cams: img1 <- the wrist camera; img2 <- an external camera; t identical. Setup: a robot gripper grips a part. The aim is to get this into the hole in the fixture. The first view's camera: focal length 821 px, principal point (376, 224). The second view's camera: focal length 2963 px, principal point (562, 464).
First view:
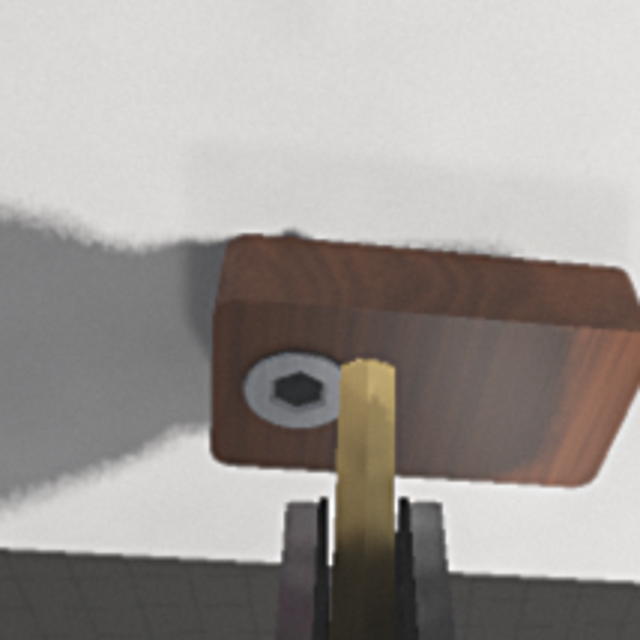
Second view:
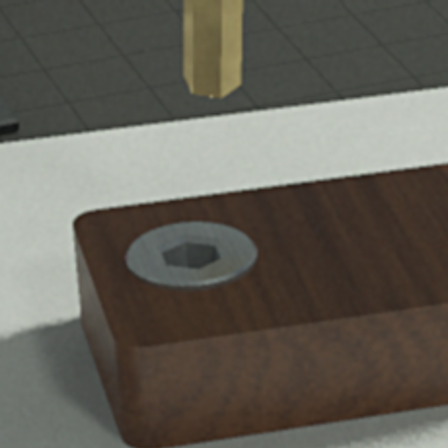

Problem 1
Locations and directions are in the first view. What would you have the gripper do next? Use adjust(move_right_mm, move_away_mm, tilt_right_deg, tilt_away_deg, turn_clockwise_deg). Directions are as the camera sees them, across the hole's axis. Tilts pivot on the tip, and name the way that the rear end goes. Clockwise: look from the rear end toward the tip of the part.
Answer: adjust(-10.3, 22.0, 1, -17, 6)
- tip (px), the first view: (367, 370)
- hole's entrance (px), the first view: (298, 393)
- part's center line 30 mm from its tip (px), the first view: (362, 606)
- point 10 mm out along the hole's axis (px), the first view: (295, 442)
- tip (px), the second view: (212, 82)
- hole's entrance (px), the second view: (191, 251)
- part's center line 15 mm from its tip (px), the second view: (212, 2)
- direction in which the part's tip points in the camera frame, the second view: [-0.10, 0.66, 0.75]
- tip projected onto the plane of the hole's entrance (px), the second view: (217, 173)
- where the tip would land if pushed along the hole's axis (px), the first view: (366, 297)
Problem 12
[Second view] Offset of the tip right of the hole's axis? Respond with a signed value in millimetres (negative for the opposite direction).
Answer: 5
